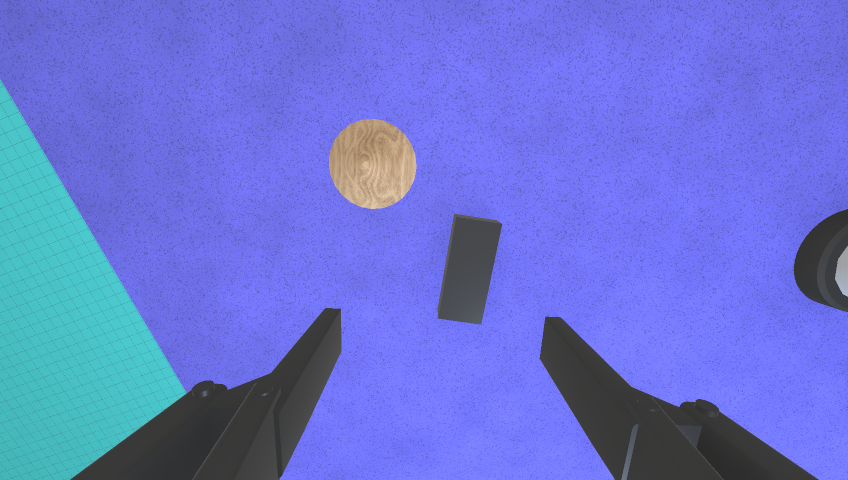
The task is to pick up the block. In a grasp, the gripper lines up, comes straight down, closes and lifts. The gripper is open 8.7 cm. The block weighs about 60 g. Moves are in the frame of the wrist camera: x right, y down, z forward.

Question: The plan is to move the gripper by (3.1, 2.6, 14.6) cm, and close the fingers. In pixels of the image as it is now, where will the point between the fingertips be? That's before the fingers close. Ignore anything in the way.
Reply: (466, 314)

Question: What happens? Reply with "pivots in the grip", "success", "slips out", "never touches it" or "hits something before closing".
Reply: success

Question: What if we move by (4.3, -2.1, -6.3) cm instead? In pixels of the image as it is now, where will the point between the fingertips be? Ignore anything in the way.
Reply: (643, 324)

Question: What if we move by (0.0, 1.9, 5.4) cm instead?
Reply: (436, 338)

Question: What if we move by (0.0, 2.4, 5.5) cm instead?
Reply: (437, 346)

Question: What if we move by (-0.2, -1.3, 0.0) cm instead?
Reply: (437, 304)
